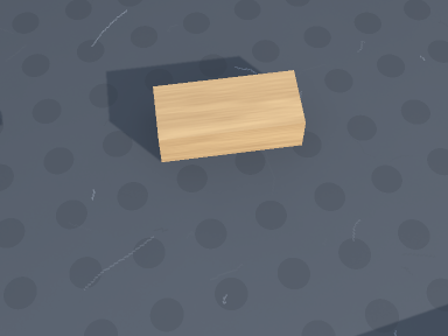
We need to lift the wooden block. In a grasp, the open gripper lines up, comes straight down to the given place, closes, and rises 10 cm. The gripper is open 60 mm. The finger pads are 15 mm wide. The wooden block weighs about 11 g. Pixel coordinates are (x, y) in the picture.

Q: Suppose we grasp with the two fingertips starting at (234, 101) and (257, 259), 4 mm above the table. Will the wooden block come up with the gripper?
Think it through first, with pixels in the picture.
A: Way in: a finger hits the wooden block at (255, 82).
Answer: No.
